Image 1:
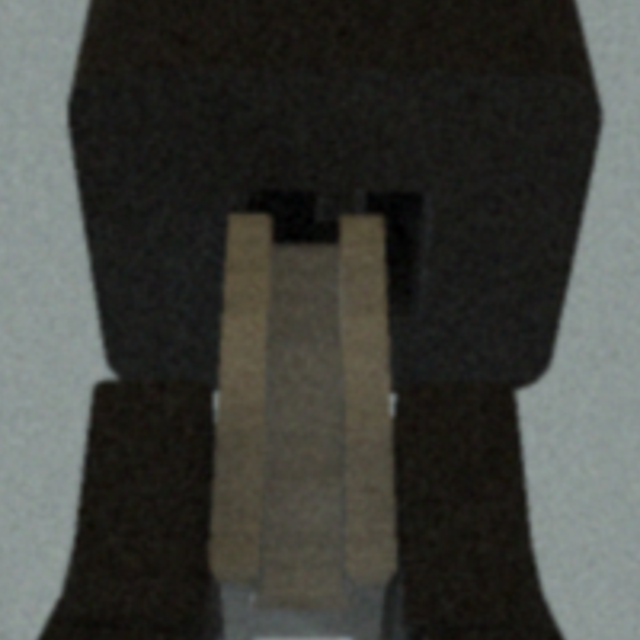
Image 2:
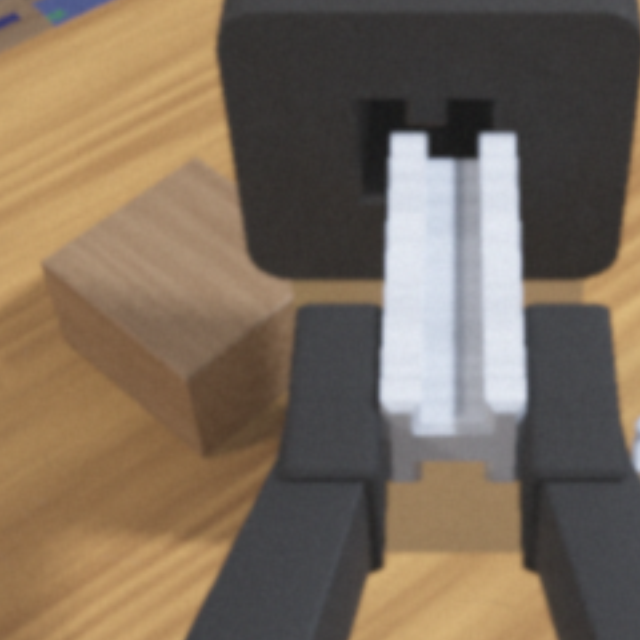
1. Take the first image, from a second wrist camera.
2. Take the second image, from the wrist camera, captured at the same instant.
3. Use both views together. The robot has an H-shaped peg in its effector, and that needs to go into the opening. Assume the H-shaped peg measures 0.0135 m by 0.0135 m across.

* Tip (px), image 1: [305, 262]
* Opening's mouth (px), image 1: [338, 256]
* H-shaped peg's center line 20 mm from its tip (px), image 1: [304, 436]
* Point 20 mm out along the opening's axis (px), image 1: [340, 426]
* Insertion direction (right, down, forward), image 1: [0.01, -0.81, 0.59]
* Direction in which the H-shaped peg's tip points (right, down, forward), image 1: [0.01, -0.81, 0.59]
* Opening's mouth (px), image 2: [426, 153]
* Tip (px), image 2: [453, 173]
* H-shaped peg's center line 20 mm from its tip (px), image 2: [453, 307]
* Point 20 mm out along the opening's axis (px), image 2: [424, 285]
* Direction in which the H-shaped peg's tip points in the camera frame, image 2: [0.00, -0.73, 0.68]
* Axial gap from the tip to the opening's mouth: 0.0020 m
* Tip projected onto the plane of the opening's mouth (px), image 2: [453, 161]
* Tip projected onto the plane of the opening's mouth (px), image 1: [305, 246]
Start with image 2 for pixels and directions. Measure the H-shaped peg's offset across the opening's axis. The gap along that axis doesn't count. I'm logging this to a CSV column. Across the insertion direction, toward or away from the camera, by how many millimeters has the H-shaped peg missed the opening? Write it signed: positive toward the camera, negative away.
-1.2
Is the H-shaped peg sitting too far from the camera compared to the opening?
Yes
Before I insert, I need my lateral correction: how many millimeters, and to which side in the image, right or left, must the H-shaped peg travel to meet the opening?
3.1 mm, left
